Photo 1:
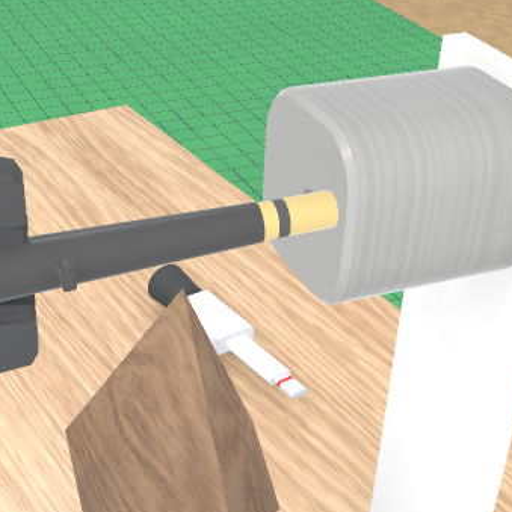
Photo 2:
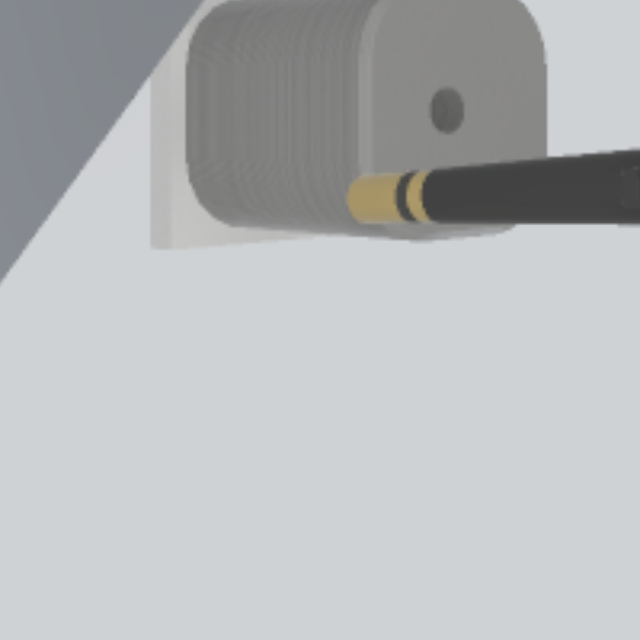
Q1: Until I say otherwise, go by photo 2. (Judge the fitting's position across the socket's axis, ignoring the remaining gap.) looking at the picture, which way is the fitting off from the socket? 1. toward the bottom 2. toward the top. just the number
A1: 1
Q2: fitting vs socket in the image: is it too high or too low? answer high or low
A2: low
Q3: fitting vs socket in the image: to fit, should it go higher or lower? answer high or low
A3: high
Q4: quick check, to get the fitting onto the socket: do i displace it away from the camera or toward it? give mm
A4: away from the camera, 16 mm
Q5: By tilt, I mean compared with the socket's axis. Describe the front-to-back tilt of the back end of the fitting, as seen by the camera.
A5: Leaning away from the camera
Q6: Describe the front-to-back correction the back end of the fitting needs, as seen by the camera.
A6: Leaning toward the camera
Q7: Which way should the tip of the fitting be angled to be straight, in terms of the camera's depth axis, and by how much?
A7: Away from the camera, 4°
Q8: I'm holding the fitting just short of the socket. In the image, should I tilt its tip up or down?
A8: Up
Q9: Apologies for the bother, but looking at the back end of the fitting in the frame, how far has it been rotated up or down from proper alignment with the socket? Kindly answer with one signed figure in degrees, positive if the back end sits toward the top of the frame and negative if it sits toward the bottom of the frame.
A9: +4°
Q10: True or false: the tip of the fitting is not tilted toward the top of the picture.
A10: True
